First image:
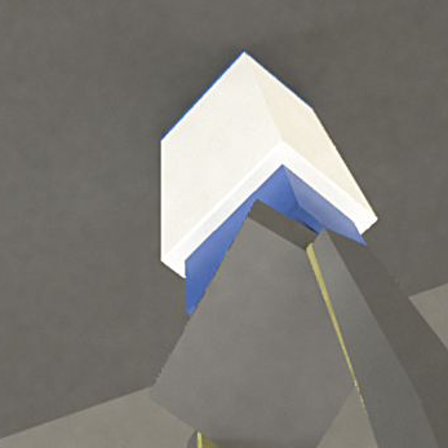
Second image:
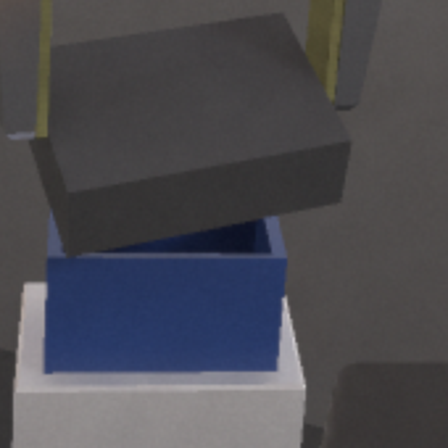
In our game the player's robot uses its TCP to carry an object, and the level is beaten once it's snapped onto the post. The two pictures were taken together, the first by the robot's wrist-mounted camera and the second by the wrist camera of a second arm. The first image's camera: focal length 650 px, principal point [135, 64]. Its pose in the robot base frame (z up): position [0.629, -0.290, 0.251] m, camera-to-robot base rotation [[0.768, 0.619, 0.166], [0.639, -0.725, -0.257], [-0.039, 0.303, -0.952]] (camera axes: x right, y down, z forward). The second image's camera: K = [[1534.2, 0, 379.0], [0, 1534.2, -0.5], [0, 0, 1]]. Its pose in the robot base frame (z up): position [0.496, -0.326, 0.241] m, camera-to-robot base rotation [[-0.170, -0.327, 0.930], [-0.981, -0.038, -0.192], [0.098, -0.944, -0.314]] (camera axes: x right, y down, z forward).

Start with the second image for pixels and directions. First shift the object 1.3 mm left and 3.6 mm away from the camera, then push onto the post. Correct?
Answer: Not yet. Tilt the object's back end 20 degrees away from the camera, pivoting on its leading end. Turn it 15 degrees clockwise, as seen from its back end. Then make that move, and slide it straight on.

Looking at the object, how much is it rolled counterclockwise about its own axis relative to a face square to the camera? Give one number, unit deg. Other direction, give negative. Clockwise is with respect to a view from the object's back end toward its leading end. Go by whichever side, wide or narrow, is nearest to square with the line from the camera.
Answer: 20

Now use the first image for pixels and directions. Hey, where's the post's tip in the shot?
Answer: [281, 291]

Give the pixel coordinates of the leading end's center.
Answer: [274, 323]

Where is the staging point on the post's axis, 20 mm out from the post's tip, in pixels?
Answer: [301, 362]

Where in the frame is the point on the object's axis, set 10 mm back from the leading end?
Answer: [269, 348]

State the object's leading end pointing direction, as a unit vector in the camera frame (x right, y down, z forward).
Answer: [0.29, -0.07, 0.95]

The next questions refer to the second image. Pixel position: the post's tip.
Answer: [165, 220]

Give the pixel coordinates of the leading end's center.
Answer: [178, 160]

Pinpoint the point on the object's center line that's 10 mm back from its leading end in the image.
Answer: [182, 109]

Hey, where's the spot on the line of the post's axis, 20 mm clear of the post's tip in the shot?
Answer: [173, 97]

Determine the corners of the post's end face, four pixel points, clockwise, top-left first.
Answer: [51, 185], [270, 188], [287, 258], [46, 257]

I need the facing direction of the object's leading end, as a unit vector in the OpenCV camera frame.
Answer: [-0.14, 0.78, 0.62]

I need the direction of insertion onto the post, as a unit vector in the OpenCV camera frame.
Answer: [-0.10, 0.94, 0.31]

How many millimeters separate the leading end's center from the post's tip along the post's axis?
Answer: 11.7 mm

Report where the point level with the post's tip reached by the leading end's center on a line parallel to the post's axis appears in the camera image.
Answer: [174, 232]

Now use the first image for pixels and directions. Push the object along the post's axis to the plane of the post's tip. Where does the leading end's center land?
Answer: [265, 285]

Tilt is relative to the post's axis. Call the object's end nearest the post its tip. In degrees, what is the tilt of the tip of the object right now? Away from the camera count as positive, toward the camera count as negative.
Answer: +17°

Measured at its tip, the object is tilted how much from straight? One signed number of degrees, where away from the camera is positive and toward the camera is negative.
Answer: +17°
